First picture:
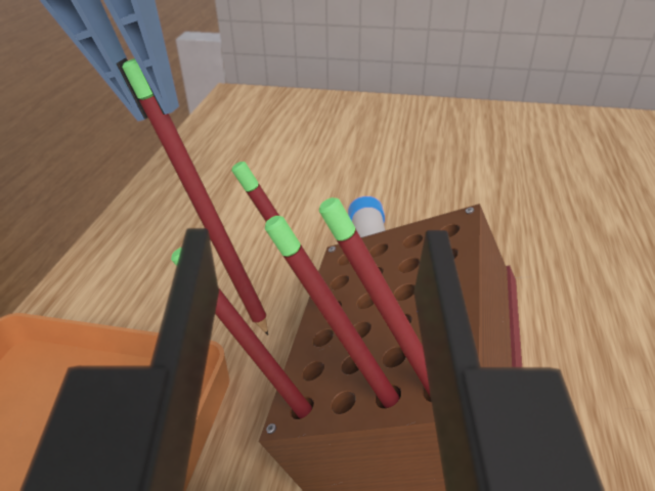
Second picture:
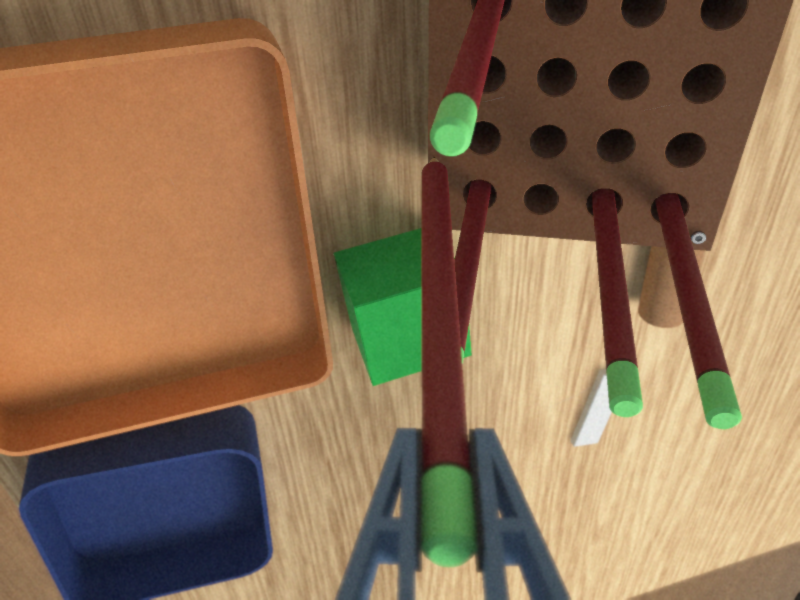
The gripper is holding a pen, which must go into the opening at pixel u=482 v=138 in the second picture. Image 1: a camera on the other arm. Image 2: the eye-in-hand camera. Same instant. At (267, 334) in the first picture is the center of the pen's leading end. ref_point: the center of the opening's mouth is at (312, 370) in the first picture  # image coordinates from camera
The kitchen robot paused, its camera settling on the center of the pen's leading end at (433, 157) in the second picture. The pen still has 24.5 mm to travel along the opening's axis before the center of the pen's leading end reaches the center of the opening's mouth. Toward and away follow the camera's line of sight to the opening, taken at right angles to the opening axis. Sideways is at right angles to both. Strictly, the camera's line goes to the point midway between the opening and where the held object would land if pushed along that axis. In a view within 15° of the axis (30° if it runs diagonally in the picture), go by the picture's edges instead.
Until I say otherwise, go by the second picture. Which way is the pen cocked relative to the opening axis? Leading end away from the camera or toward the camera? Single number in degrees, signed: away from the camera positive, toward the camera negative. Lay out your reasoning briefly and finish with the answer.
Leading end at (433, 157)
50 mm back along its center line: (437, 242)
If it were straight, that would be at (404, 249)
The difference has a component of 13.2 px toward the camera
At about 3.39 px/mm, that's 13.2 / 3.39 = 3.9 mm
Its back end leans asin(3.9 / 50) = 4° that way, so its leading end points away from the camera
Answer: 4
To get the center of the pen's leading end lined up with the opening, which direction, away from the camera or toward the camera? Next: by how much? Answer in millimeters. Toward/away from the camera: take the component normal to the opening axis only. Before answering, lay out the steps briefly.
The second picture: leading end at (433, 157), opening at (482, 138)
The first picture: leading end at (267, 334), opening at (312, 370)
Let g be the gap along the axis, d the offset away from the second picture's camera, and s the offset to the right in the second picture
s ≈ -13.3 mm
In the second picture it looks 8.2 mm out along the axis: 0.42 g + 0.91 d + 0.06 s = 8.2
In the first picture it looks 26.3 mm out along the axis: 0.79 g - 0.38 d - 0.49 s = 26.3
Solving: g = 24.4 mm, d = -1.4 mm
Answer: Away, 1.4 mm
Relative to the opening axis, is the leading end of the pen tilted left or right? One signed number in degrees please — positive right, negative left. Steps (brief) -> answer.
Leading end at (433, 157)
50 mm back along its center line: (437, 242)
If it were straight, that would be at (404, 249)
The difference has a component of 30.5 px right
At about 4.12 px/mm, that's 30.5 / 4.12 = 7.4 mm
Its back end leans asin(7.4 / 50) = 9° that way, so its leading end points left
Answer: -9
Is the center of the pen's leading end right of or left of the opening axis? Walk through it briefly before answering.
Leading end at (433, 157), opening at (482, 138)
Gap along the axis ≈ 24.5 mm
Pushed straight in, it lands at (444, 124)
Its miss has a component of 40.2 px left
Scale that way ≈ 3.01 px/mm
Offset = 40.2 / 3.01 = 13.4 mm
Answer: Left
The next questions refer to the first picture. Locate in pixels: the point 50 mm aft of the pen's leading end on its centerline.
(225, 250)
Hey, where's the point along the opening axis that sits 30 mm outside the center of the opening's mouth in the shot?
(281, 328)
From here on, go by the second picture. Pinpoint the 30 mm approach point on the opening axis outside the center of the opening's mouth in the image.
(473, 181)
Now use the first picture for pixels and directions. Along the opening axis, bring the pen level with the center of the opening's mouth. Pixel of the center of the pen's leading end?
(293, 367)
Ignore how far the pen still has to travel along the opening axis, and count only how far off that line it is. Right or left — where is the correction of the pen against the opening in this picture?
Right
